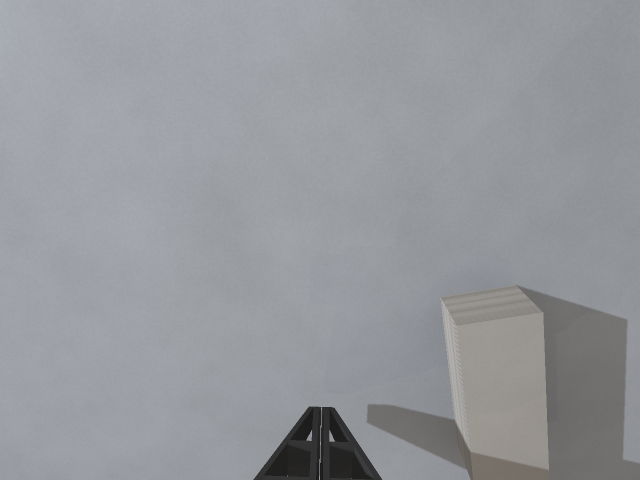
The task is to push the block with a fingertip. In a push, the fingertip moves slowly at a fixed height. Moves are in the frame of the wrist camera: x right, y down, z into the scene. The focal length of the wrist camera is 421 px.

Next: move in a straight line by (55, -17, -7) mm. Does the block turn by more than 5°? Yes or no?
Yes

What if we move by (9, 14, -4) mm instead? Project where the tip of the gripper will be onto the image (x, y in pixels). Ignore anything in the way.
(347, 461)

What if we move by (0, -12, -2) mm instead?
(321, 386)

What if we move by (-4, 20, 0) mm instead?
(309, 472)

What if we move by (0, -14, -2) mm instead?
(321, 380)
